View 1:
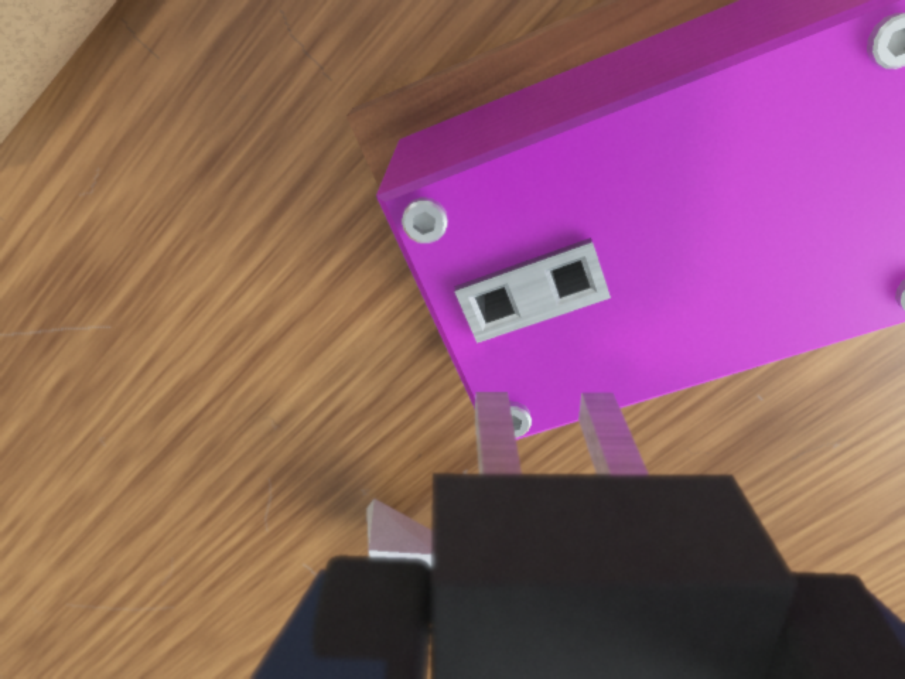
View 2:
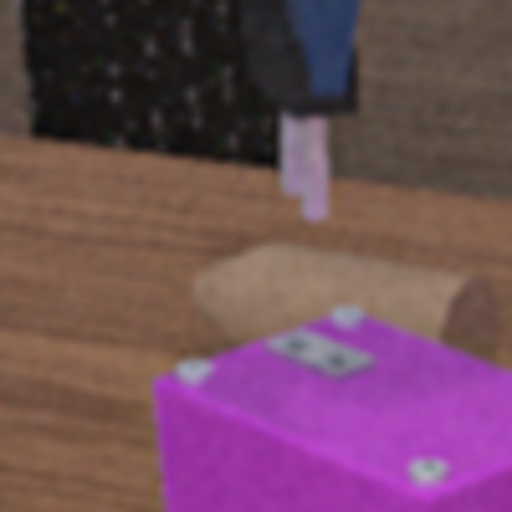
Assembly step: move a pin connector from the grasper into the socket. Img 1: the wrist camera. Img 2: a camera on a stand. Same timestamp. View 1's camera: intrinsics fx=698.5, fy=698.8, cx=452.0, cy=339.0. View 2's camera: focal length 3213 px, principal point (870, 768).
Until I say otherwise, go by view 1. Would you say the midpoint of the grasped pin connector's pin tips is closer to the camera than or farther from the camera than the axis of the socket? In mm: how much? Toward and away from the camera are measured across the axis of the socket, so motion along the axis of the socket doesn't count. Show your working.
View 1: tip at (543, 405), socket at (532, 294)
View 2: tip at (304, 203), socket at (319, 351)
Let g be the gap along the axis, d the offset away from view 1's camera, and s the offset to the right in view 1
s ≈ -0.9 mm
In view 1 it looks 12.7 mm out along the axis: 0.43 g + 0.9 d + 0.01 s = 12.7
In view 2 it looks 27.1 mm out along the axis: 0.92 g - 0.18 d - 0.34 s = 27.1
Solving: g = 29.2 mm, d = 0.2 mm
Final answer: Farther, 0.2 mm
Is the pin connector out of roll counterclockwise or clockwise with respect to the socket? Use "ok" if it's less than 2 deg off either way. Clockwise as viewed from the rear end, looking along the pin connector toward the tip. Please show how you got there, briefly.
Across its tip, its midline runs from (475, 405) to (611, 406)
Matched to the socket, that would run from (479, 427) to (609, 383)
So it's rolled about 23° clockwise
Final answer: Clockwise
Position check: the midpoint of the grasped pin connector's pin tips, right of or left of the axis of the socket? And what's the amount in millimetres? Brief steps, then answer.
Tip at (543, 405), socket at (532, 294)
Gap along the axis ≈ 29.0 mm
Pushed straight in, it lands at (526, 297)
Its miss has a component of 6.2 px left
Scale that way ≈ 6.68 px/mm
Offset = 6.2 / 6.68 = 0.9 mm
Final answer: Left, 0.9 mm
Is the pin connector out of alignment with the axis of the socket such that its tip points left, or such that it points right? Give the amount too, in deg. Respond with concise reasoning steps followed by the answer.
Tip at (543, 405)
30 mm back along its center line: (596, 614)
If it were straight, that would be at (577, 625)
The difference has a component of 20.1 px right
At about 13.22 px/mm, that's 20.1 / 13.22 = 1.5 mm
Its rear end leans asin(1.5 / 30) = 3° that way, so its tip points left
Final answer: Left, 3 deg
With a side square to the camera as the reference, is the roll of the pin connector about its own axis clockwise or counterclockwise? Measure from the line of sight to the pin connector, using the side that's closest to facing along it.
Clockwise
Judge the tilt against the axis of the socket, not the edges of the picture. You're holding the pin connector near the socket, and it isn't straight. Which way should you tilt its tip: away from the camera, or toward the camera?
toward
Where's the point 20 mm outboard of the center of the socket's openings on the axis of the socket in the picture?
(544, 362)
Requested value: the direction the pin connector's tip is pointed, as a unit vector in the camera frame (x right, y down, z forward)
[-0.02, -0.44, 0.90]
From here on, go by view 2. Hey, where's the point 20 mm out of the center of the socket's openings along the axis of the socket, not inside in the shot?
(312, 250)
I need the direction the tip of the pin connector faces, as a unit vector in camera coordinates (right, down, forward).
[-0.07, 0.85, 0.52]
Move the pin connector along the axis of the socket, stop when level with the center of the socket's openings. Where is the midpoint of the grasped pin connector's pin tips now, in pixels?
(315, 349)
